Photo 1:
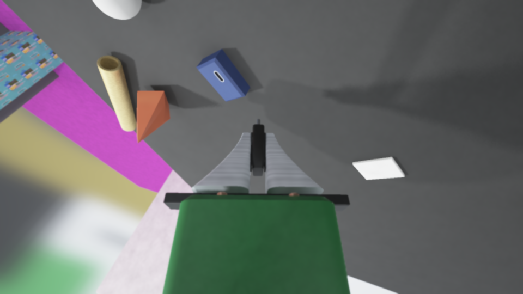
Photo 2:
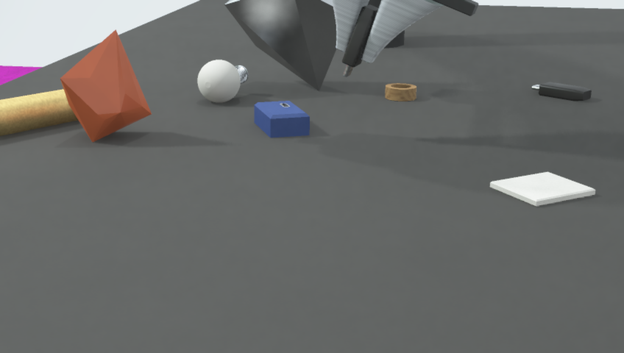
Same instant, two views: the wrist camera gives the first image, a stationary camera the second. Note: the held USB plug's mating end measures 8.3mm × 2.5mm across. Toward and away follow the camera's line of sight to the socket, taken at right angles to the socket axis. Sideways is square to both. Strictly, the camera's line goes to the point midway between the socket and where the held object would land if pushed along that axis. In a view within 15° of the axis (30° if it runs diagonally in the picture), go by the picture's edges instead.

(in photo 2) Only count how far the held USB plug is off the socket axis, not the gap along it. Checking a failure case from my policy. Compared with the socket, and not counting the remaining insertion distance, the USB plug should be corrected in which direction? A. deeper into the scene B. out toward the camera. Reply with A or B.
A

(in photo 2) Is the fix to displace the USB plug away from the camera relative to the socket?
Yes

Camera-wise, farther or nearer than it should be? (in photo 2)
Nearer

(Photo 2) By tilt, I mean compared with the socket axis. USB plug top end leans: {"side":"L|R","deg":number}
{"side":"R","deg":19}

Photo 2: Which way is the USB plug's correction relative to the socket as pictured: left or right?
Left

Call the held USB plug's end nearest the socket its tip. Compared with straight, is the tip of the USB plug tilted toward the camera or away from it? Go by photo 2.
The tip is tilted 5° away from the camera.

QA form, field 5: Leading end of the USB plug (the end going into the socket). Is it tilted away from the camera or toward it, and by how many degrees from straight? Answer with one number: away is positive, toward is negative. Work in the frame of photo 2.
5°
